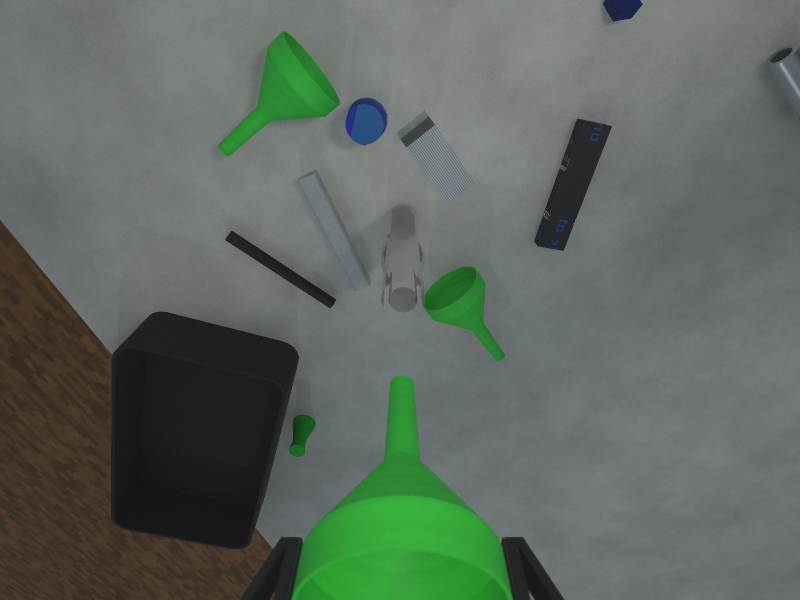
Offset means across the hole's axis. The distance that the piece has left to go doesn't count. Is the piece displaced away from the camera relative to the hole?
No
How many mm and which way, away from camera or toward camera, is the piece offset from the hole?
1.8 mm toward the camera.
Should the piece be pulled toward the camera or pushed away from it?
pushed
